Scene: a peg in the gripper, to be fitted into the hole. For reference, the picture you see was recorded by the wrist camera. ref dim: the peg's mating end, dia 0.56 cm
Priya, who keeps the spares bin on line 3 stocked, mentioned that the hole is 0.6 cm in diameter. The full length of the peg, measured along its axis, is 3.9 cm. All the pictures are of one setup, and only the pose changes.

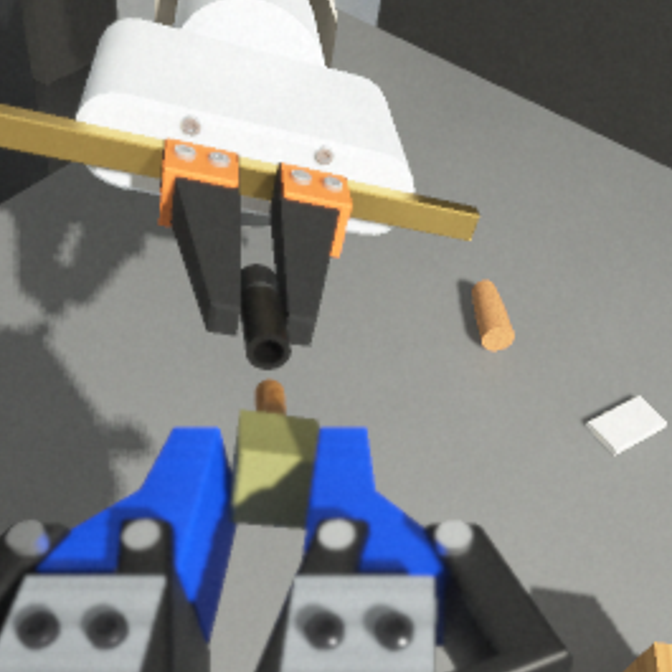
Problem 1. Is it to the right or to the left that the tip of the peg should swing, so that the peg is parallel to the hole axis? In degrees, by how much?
left, 1.9°
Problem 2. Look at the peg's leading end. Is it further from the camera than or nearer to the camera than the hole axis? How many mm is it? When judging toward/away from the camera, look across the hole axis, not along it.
0 mm
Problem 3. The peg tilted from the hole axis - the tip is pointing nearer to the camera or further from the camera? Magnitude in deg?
further, 17.6°
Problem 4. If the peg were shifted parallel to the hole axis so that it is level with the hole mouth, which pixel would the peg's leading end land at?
(263, 354)

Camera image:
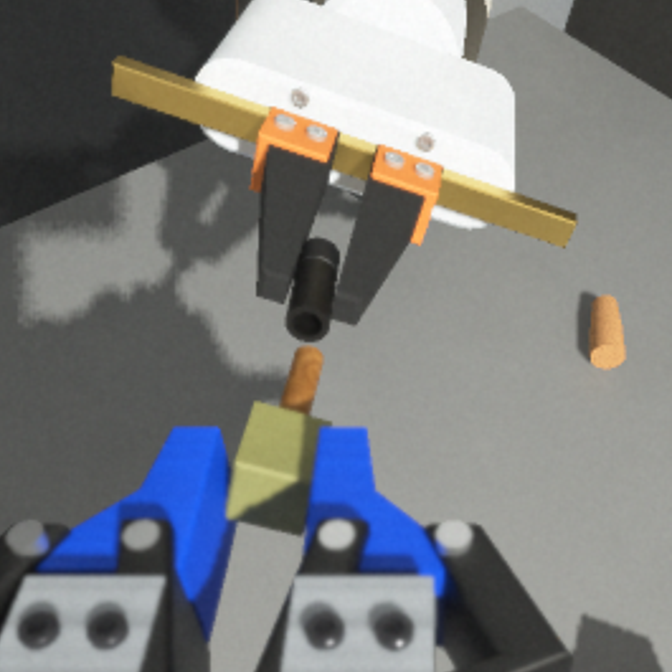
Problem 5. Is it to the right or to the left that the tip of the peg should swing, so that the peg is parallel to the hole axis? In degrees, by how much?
left, 3.2°
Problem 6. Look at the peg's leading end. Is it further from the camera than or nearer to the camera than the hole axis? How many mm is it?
nearer, 4 mm
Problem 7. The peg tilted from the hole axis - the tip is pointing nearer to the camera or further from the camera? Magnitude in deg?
further, 3.7°
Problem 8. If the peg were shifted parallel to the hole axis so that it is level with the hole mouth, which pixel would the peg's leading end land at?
(317, 310)

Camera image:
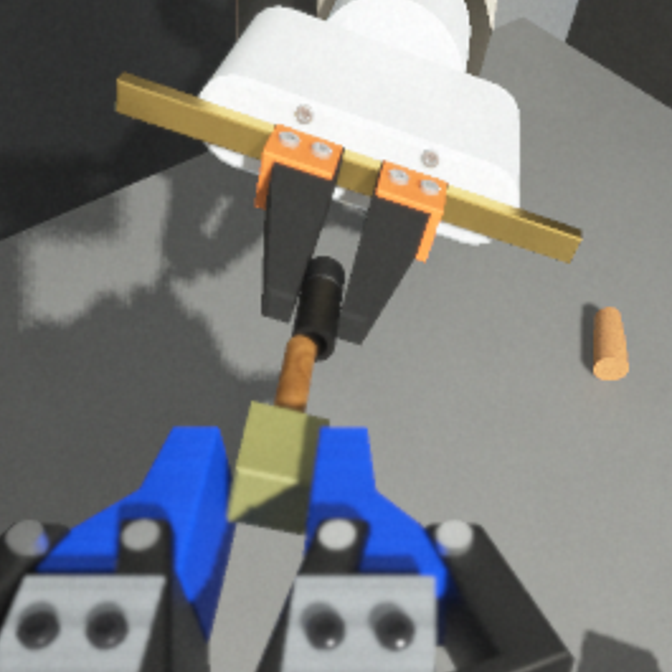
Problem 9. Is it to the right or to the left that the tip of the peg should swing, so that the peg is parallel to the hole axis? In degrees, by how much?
0.0°
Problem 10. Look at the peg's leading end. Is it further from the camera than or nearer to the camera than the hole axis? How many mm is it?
nearer, 7 mm
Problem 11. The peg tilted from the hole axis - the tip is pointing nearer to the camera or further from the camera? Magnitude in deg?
0.0°
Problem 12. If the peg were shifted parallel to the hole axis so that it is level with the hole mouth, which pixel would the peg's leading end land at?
(307, 312)

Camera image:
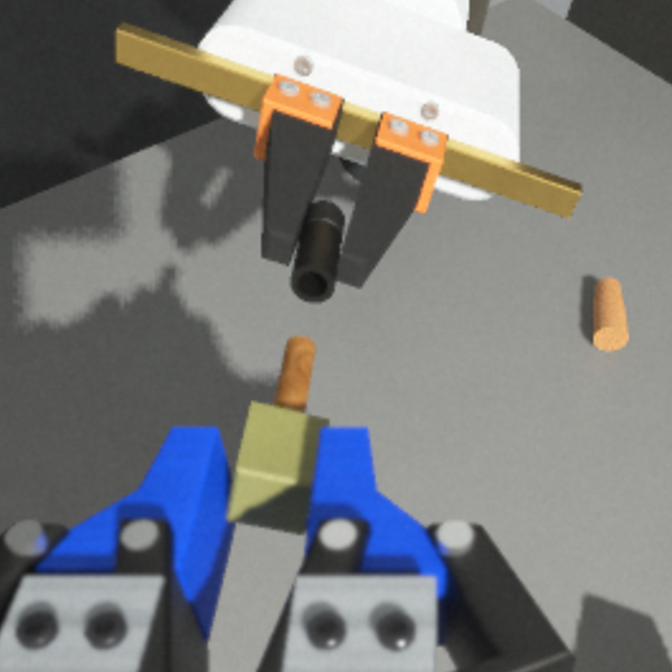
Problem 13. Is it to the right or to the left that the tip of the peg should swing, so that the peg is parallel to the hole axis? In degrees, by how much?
0.0°
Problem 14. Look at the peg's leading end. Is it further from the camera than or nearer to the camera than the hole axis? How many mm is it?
0 mm
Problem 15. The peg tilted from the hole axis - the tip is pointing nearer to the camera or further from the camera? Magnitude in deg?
0.0°
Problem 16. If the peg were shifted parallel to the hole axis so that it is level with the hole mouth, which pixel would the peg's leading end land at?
(312, 284)
